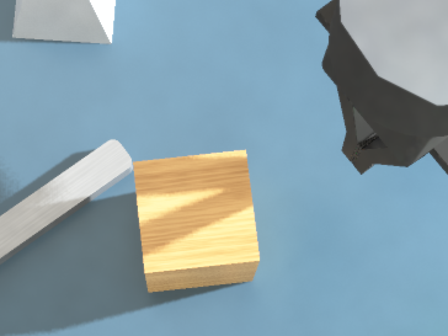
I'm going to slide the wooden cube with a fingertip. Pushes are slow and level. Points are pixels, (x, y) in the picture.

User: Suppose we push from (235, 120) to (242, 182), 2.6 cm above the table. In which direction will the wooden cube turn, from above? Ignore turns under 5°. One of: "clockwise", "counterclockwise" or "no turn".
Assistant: clockwise
